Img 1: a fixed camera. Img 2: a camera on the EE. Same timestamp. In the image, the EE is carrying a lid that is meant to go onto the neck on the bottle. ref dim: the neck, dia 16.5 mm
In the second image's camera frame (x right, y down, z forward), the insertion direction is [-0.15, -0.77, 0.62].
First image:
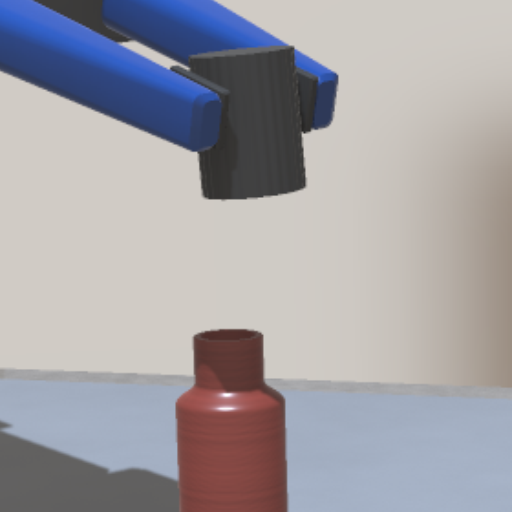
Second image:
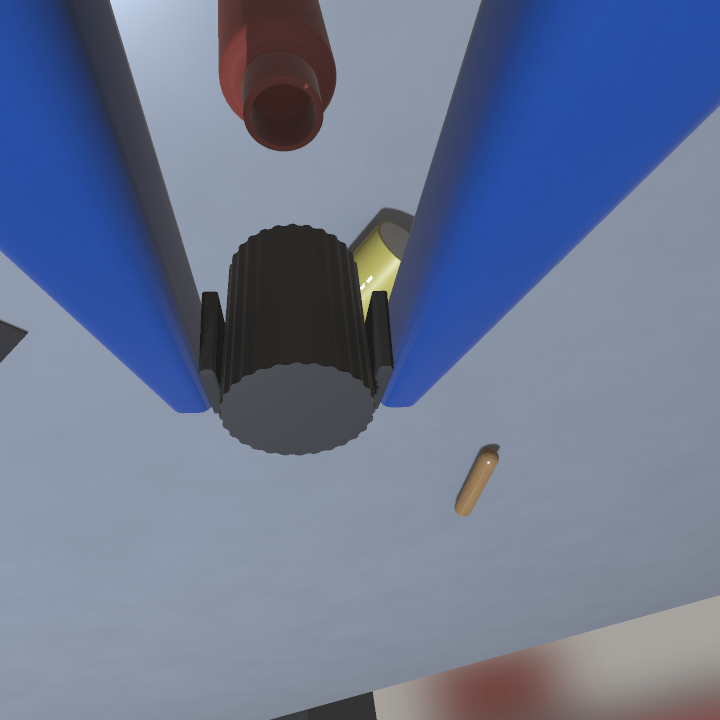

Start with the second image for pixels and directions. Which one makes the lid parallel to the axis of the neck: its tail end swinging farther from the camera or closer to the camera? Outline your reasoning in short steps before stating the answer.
Leading end at (294, 276)
30 mm back along its center line: (298, 406)
If it were straight, that would be at (310, 408)
The difference has a component of 3.6 px closer to the camera
At about 3.72 px/mm, that's 3.6 / 3.72 = 1.0 mm
Its tail end leans asin(1.0 / 30) = 2° that way, so its leading end points farther from the camera
So: Farther
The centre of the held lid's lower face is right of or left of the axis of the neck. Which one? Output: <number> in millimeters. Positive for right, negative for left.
-2.0
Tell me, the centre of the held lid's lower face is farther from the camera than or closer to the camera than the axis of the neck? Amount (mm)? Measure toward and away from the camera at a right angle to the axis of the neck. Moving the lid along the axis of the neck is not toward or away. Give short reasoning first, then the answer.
The second image: leading end at (294, 276), neck at (283, 116)
The first image: leading end at (254, 191), neck at (227, 335)
Let g be the gap along the axis, d the offset away from the second image's camera, and s the offset to the right in the second image
s ≈ -2.0 mm
In the second image it looks 27.4 mm out along the axis: 0.49 g + 0.87 d + 0.01 s = 27.4
In the first image it looks 32.3 mm out along the axis: 0.98 g - 0.13 d + 0.13 s = 32.3
Solving: g = 34.8 mm, d = 11.9 mm
So: 11.9 mm farther
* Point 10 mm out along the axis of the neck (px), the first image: (226, 293)
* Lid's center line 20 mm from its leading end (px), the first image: (245, 102)
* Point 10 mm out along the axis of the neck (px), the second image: (287, 143)
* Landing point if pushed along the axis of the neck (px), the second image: (281, 168)
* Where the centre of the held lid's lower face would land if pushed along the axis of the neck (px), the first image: (259, 342)
